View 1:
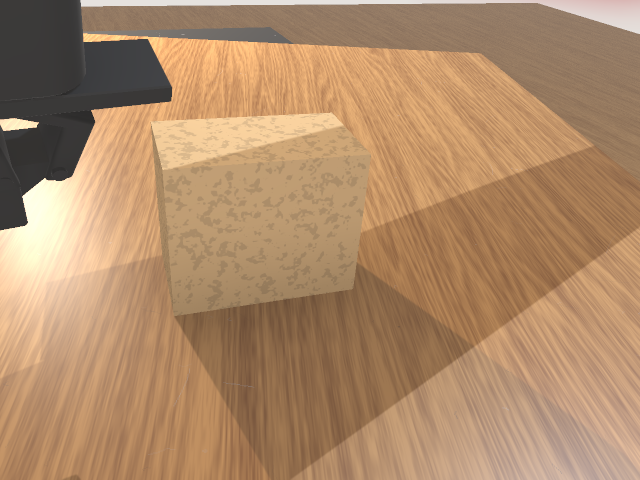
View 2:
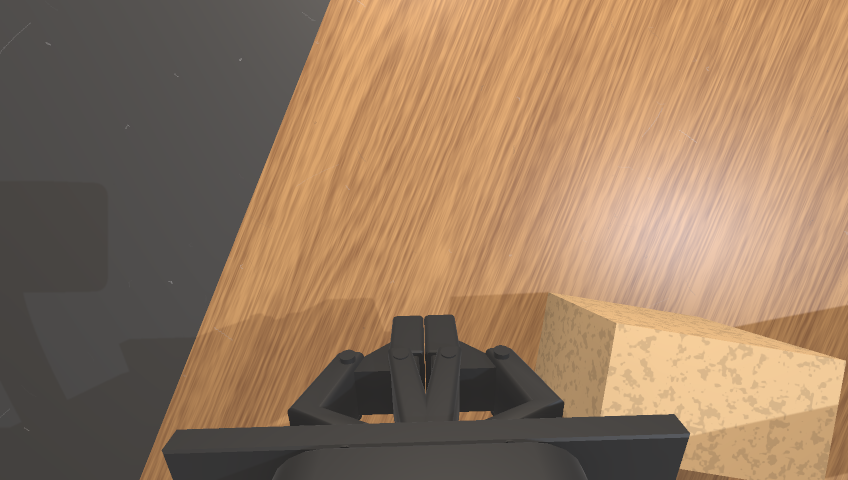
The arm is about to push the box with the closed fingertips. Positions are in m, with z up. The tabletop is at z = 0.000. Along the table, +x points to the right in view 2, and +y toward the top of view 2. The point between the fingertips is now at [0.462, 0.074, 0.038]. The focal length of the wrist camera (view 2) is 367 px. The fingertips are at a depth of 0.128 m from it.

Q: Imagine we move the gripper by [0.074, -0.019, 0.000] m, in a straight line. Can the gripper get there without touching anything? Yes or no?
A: No
